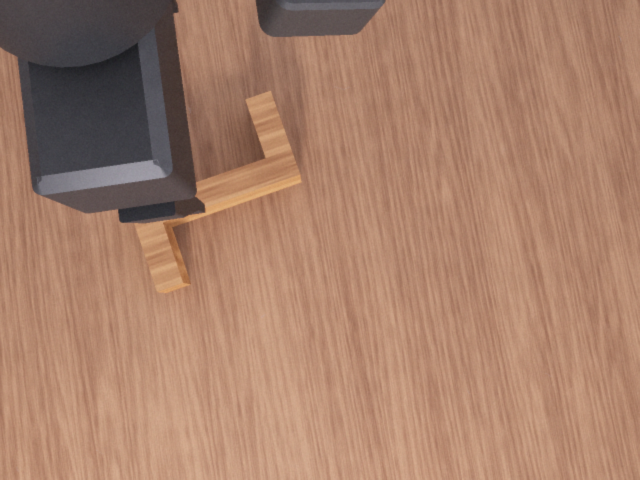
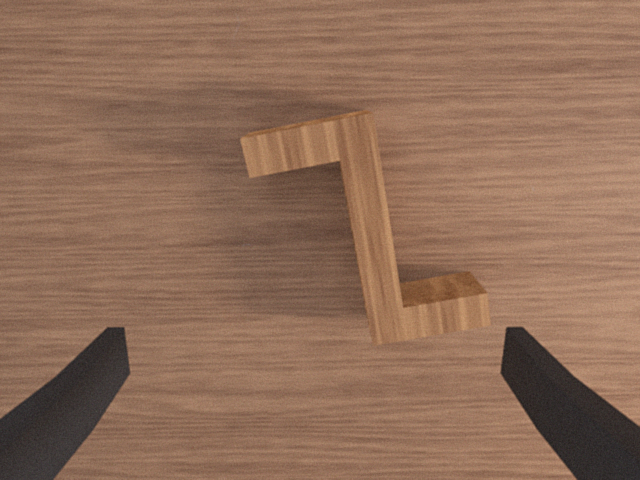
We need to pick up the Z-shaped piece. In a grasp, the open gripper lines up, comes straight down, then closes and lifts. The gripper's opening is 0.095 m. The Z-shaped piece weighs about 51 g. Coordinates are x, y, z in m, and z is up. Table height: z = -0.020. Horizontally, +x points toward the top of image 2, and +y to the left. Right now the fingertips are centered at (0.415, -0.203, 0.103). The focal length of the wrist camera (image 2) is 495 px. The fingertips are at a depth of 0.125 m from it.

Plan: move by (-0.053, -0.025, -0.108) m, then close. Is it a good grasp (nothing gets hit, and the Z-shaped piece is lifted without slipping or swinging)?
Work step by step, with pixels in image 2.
Open fingertips: (269, 334) and (462, 334)
Their height above the table: 0.016 m
Way in: clear.
The fingers overlap it by 0.012 m from their tips.
They only catch its edge, so the first finger pushes it aside.
Answer: No

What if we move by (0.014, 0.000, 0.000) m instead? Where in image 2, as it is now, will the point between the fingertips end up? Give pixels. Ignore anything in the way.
(315, 301)

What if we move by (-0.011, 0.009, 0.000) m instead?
(279, 388)
